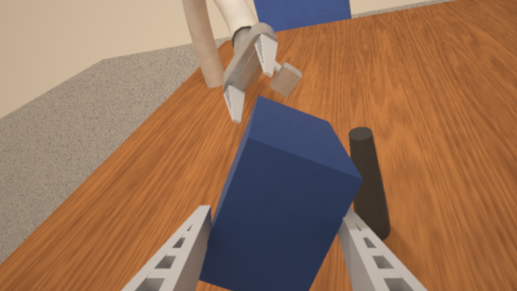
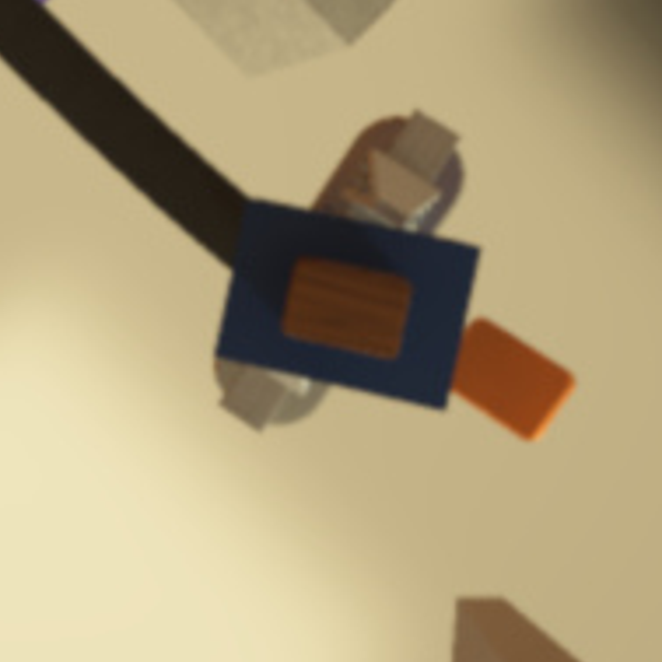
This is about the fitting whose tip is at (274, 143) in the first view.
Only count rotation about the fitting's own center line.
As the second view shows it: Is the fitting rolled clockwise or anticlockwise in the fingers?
Anticlockwise
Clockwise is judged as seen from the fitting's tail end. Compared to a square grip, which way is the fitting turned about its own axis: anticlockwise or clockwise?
Clockwise
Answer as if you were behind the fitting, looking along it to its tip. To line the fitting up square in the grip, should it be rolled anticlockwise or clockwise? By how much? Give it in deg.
Anticlockwise, 21.2°
